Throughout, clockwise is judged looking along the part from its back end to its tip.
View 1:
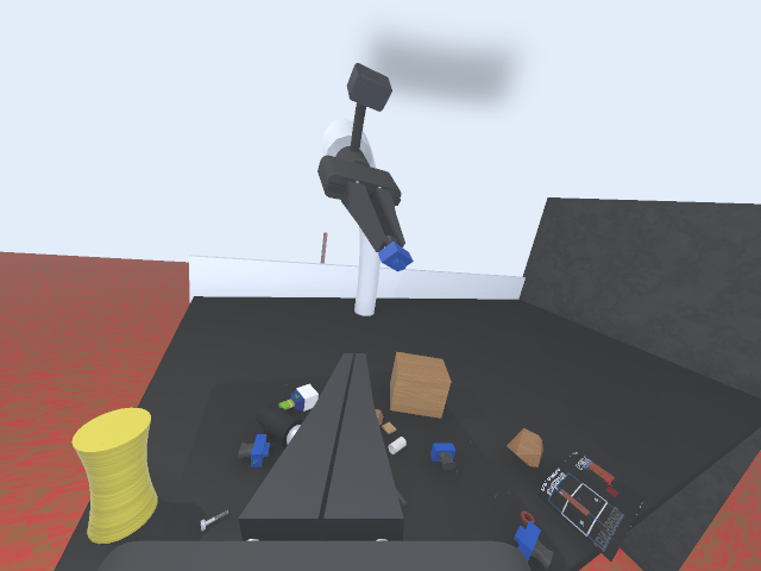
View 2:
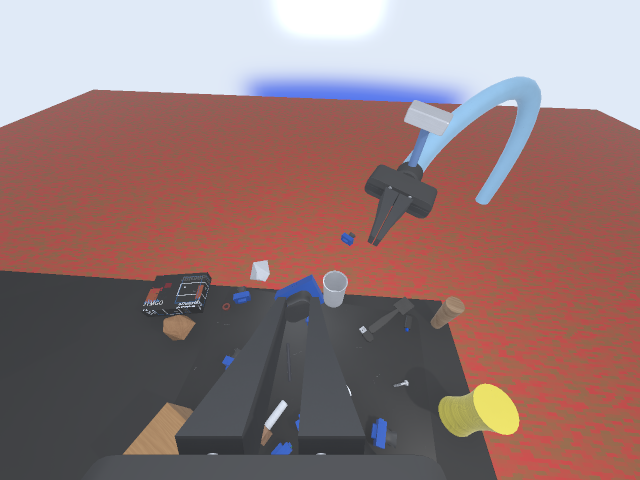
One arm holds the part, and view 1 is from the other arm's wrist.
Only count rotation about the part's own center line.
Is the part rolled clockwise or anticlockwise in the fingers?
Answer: Anticlockwise
